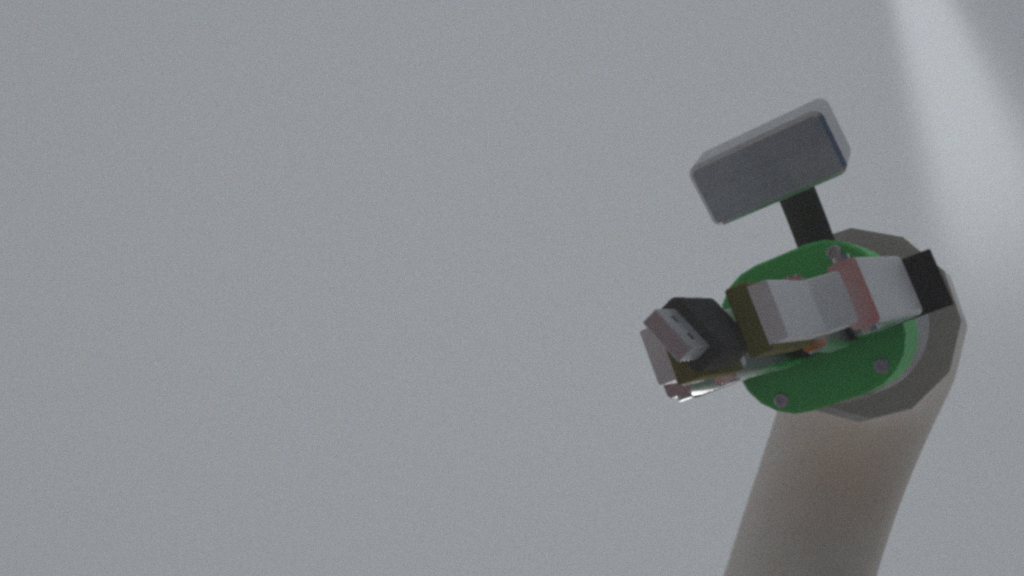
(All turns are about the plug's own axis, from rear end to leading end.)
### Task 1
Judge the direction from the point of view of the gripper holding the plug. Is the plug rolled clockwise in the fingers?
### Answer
Yes
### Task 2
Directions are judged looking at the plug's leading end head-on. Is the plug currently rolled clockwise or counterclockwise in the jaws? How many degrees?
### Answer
23° counterclockwise
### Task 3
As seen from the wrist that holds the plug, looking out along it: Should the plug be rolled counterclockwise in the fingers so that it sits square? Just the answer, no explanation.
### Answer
Yes
